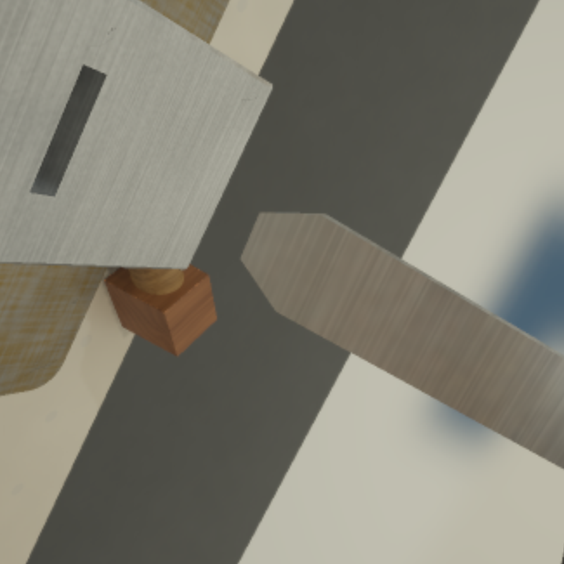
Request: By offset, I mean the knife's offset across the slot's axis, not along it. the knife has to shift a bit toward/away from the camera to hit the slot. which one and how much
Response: toward, 2 mm
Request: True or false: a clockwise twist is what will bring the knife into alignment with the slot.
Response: True
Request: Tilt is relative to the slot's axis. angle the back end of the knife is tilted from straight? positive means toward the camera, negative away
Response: -4°
